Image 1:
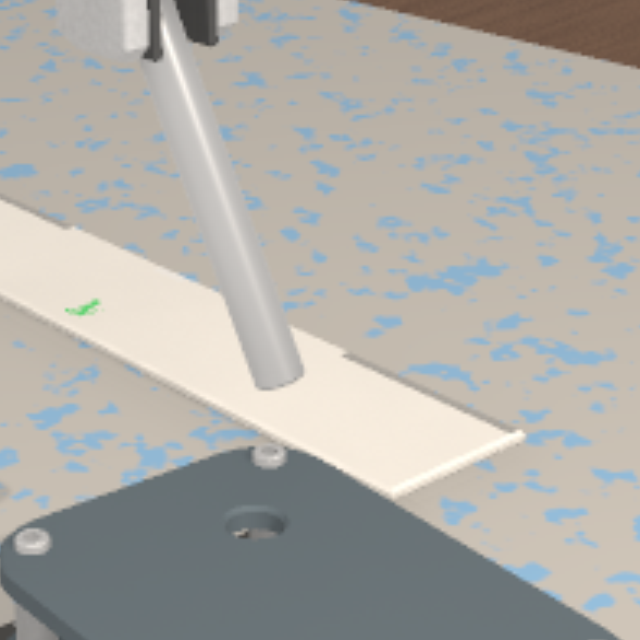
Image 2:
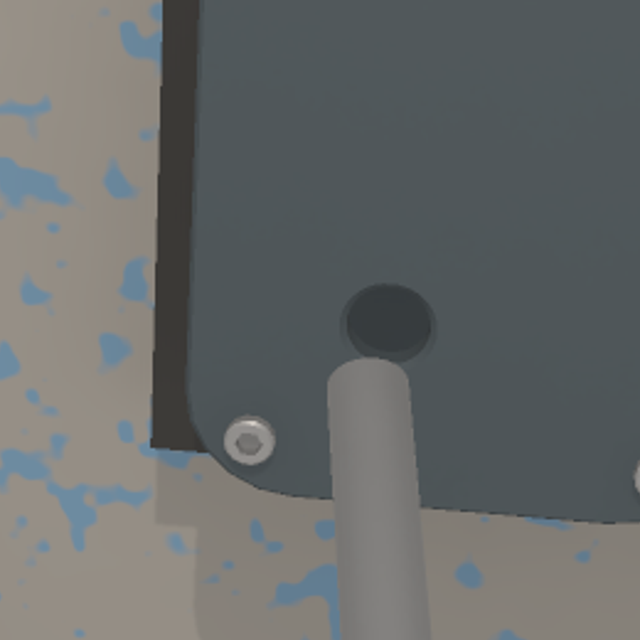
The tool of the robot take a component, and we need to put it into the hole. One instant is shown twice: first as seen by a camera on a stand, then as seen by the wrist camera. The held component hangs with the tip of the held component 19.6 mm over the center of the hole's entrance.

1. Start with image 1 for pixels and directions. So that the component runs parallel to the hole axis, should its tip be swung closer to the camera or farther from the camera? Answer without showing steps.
Farther
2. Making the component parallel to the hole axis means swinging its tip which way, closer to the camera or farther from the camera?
Farther
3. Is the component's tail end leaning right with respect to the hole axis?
No
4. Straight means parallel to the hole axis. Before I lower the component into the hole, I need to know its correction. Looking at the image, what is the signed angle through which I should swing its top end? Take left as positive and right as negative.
-19°
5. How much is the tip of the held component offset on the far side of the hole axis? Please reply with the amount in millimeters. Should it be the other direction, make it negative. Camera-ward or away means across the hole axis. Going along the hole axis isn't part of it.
-3.1
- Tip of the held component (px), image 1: [281, 381]
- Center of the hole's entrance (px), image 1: [254, 521]
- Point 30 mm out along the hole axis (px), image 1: [251, 284]
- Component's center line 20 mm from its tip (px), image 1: [221, 214]
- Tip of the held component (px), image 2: [367, 383]
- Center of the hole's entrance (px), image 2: [388, 328]
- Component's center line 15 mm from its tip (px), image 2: [379, 544]
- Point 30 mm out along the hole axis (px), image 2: [361, 507]
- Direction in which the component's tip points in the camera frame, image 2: [-0.14, -0.73, 0.67]
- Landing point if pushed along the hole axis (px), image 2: [384, 278]
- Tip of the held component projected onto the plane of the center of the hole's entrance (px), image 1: [282, 535]
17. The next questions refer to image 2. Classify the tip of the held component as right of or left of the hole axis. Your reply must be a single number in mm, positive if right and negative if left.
-0.9
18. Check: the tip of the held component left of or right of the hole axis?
Left
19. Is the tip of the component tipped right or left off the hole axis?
Left
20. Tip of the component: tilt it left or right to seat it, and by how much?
Right by 9°
